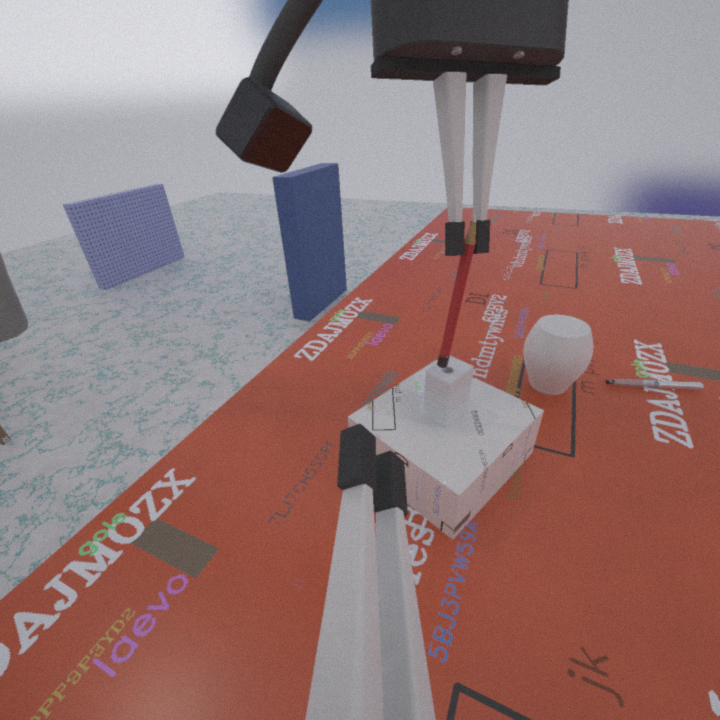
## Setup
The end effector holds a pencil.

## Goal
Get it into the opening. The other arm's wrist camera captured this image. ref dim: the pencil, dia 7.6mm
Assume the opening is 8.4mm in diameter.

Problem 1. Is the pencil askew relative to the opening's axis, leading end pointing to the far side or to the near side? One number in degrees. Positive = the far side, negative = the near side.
3
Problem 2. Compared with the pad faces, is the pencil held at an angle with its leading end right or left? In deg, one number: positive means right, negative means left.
0
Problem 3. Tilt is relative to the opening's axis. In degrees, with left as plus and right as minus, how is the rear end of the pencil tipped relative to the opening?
-6°
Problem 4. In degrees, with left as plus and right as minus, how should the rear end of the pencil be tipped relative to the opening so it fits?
+6°
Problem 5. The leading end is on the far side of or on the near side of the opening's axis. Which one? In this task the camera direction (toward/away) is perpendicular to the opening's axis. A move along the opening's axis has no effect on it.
near side
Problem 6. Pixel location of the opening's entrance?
[447, 369]
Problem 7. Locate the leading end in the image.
[442, 365]
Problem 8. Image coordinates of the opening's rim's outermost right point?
[453, 370]
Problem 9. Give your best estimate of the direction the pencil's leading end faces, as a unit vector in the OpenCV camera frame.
[-0.05, 0.79, 0.61]
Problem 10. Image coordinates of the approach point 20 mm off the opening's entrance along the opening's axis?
[449, 345]
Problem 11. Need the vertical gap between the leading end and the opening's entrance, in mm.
4 mm
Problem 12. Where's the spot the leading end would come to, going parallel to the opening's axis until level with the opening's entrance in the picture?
[441, 370]
